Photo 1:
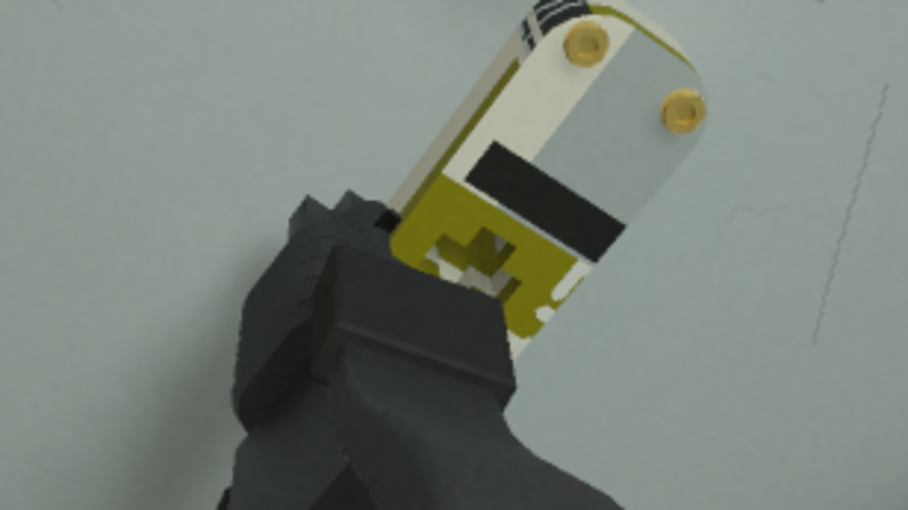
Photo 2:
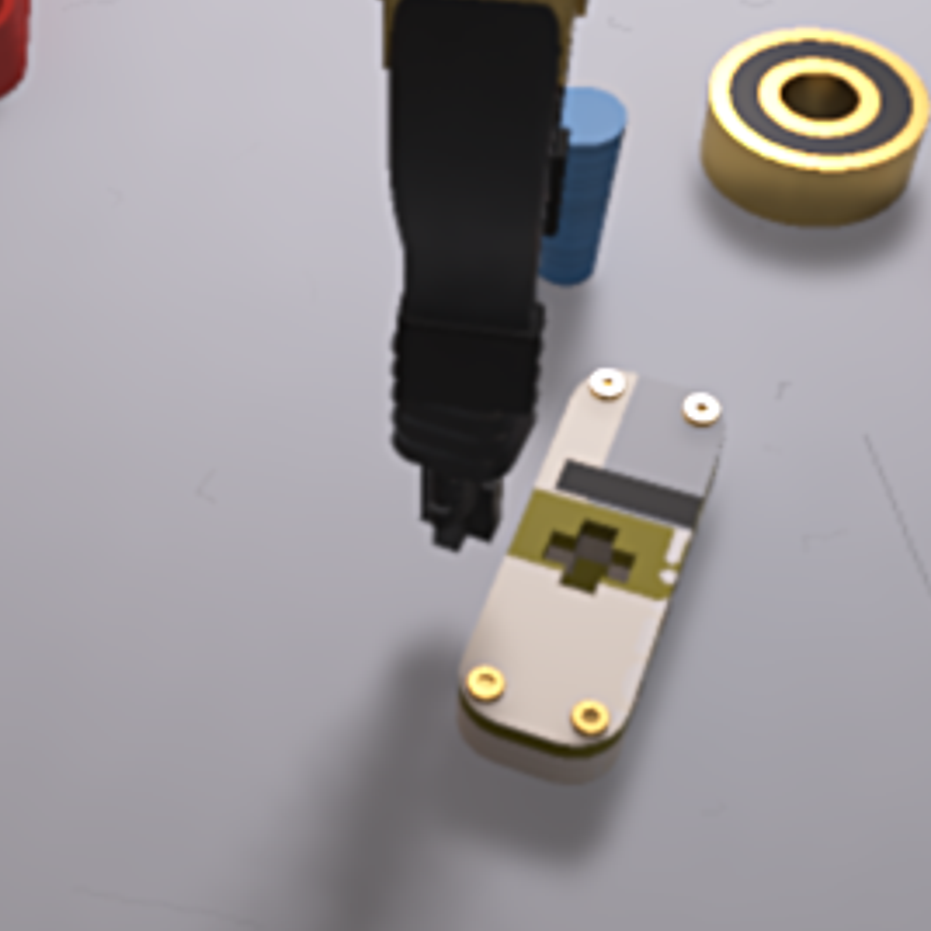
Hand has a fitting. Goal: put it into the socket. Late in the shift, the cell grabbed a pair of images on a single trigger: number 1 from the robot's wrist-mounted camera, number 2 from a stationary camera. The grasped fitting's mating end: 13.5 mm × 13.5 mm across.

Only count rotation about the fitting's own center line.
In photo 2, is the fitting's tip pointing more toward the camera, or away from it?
away
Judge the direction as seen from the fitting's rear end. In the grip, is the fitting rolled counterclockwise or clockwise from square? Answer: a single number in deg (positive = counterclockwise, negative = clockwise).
-14
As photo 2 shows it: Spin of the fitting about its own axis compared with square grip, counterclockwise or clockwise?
clockwise
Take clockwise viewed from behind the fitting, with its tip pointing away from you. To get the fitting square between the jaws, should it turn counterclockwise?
yes
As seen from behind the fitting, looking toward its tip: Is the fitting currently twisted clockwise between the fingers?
yes
